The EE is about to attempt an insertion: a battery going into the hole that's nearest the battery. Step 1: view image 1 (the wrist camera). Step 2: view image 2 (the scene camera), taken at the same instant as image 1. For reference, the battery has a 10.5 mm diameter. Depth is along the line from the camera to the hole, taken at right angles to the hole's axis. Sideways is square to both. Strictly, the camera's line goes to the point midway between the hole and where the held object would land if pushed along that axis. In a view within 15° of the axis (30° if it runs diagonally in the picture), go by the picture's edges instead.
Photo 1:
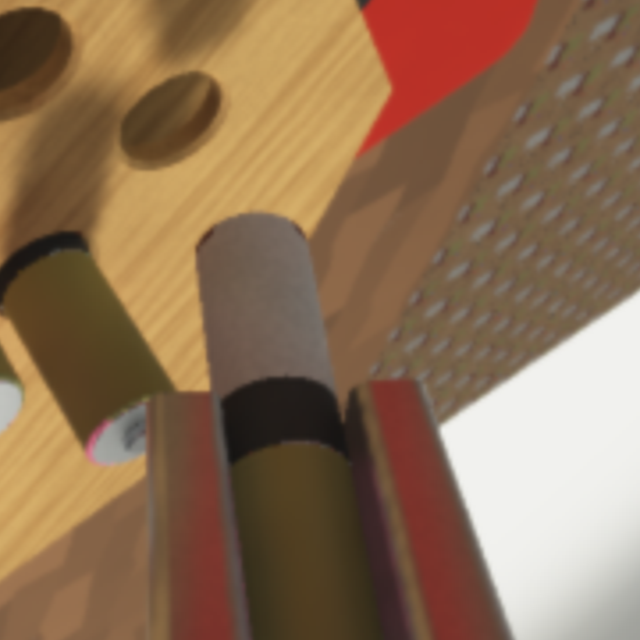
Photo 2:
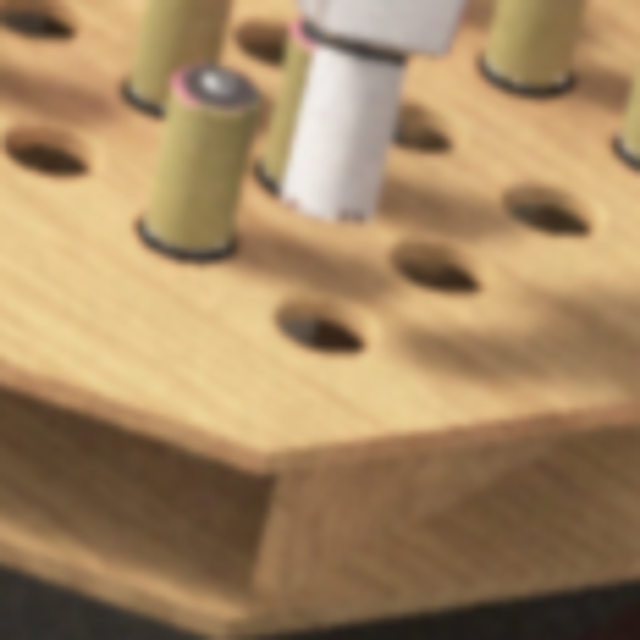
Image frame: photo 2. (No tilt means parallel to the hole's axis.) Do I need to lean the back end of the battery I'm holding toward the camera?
Yes.
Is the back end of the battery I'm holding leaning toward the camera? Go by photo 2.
No.
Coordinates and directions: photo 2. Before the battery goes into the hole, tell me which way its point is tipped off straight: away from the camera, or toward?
Toward
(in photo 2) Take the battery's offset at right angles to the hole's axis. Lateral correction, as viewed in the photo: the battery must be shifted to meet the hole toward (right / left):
Right
